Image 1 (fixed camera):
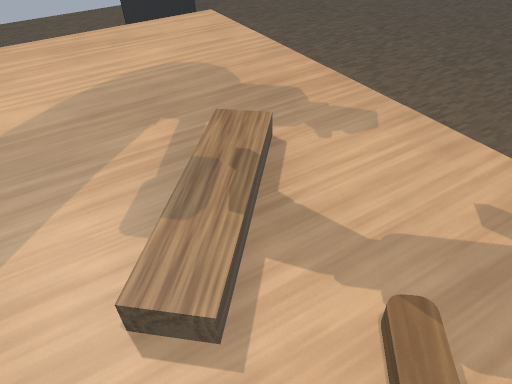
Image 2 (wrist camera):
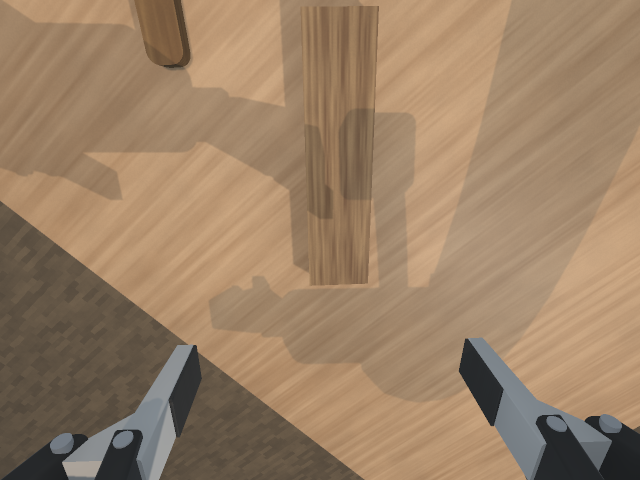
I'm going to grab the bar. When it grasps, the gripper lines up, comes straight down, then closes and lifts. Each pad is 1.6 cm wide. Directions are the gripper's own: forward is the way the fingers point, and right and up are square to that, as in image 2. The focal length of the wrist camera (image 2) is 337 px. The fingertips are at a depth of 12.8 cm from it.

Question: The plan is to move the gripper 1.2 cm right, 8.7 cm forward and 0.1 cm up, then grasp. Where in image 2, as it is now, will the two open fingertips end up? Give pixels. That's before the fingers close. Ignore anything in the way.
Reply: [259, 260] and [420, 257]

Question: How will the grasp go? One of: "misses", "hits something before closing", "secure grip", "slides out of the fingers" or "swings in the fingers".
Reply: secure grip

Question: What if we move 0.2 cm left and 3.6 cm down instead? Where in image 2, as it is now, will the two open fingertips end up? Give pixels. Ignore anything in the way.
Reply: [205, 431] and [443, 423]

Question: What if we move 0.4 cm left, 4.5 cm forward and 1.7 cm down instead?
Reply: [221, 326] and [412, 322]

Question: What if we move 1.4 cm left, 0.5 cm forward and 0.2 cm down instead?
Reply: [167, 358] and [422, 351]

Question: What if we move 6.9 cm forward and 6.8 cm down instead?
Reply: [243, 370] and [398, 366]
